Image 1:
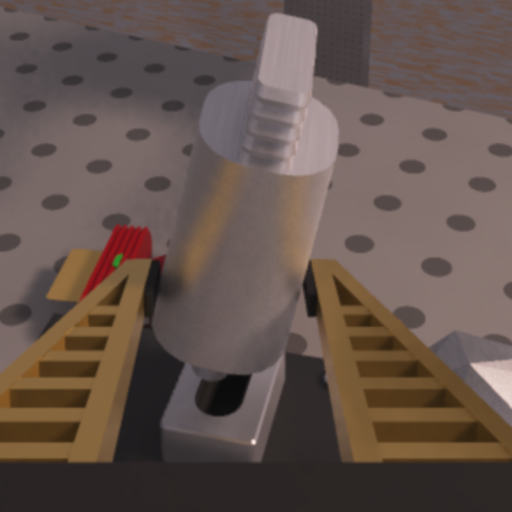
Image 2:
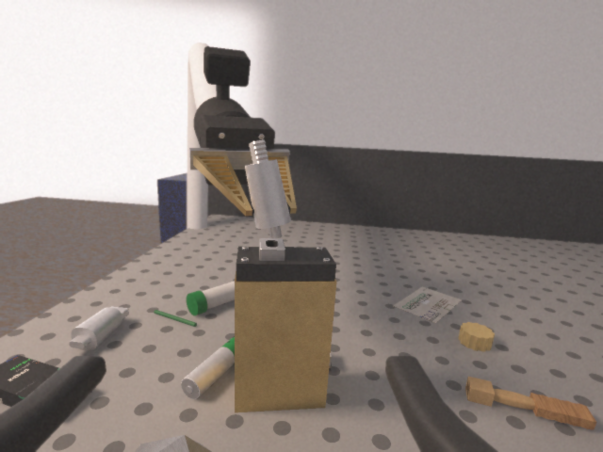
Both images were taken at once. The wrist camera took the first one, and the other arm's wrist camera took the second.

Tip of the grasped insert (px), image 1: (213, 348)
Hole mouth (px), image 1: (225, 381)
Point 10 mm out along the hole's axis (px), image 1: (223, 337)
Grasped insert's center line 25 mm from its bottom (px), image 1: (239, 247)
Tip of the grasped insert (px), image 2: (276, 236)
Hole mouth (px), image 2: (272, 243)
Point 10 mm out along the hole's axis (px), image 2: (272, 229)
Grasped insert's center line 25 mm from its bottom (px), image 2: (268, 200)
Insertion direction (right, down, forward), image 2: [-0.05, 0.96, 0.28]
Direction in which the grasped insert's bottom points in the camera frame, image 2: [0.18, 0.95, 0.24]
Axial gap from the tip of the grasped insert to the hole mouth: 5.6 mm
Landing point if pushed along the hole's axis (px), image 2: (275, 244)
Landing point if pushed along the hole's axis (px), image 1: (214, 372)
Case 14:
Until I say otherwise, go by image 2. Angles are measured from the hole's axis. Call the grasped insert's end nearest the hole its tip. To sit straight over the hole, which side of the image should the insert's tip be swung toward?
Left
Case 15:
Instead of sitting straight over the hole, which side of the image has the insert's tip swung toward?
Right
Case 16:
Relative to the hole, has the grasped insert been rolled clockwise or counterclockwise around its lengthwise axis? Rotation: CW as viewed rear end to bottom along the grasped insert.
Counterclockwise
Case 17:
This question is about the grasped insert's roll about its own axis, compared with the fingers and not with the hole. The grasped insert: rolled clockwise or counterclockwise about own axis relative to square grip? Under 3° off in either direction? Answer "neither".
Clockwise
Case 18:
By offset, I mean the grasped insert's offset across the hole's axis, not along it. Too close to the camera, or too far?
Too close.
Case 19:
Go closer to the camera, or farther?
Farther.
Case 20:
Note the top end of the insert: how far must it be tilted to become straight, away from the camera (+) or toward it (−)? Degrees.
-3°
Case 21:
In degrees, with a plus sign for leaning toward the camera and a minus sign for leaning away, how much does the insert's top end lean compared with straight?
-3°
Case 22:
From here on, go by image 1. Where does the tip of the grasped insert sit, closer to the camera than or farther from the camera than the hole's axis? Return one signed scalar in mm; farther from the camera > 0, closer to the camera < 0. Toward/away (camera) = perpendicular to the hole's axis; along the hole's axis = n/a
2.2
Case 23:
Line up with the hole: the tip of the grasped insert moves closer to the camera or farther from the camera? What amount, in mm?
2.2 mm closer
